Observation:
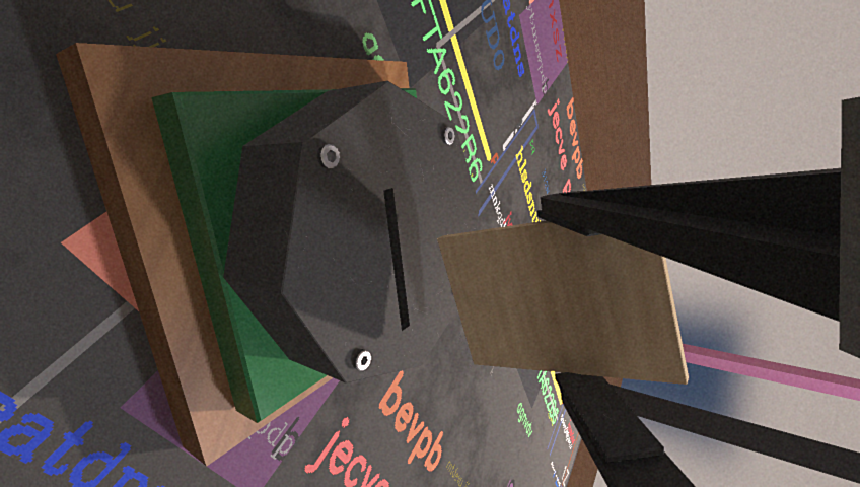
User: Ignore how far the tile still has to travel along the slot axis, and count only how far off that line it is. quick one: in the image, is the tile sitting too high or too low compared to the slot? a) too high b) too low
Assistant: b

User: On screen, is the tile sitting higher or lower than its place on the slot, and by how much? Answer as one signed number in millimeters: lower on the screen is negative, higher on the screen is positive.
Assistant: -9.3 mm

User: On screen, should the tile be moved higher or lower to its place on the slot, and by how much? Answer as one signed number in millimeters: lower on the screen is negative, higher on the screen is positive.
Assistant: +9.3 mm

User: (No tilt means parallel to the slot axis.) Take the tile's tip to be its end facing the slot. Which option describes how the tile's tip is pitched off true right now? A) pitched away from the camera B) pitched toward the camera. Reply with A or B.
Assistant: A

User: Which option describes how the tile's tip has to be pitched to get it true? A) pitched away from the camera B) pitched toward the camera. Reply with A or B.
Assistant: B

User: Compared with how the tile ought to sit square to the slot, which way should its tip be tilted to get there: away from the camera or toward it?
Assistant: Toward it

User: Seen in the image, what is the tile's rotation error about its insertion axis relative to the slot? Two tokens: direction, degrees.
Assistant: anticlockwise 2

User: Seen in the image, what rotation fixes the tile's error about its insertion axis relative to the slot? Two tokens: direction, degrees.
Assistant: clockwise 2

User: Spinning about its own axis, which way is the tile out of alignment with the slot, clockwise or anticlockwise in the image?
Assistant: It's out anticlockwise.

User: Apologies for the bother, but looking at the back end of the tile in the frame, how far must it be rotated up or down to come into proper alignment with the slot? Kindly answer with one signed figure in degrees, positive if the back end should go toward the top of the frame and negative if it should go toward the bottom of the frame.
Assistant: -11°

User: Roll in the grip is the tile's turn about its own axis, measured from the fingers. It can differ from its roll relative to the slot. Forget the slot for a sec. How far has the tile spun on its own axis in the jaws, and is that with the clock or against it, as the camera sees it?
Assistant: 6 degrees against the clock

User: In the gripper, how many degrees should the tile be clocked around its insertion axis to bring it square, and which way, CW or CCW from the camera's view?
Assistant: 6° CW

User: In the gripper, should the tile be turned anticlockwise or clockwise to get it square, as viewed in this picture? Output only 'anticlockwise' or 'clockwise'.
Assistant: clockwise

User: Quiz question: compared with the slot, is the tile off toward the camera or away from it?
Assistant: Away from it

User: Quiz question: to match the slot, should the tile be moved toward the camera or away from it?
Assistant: Toward it

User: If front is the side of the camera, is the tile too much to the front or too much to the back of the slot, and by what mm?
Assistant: Too much to the back, 20.9 mm.
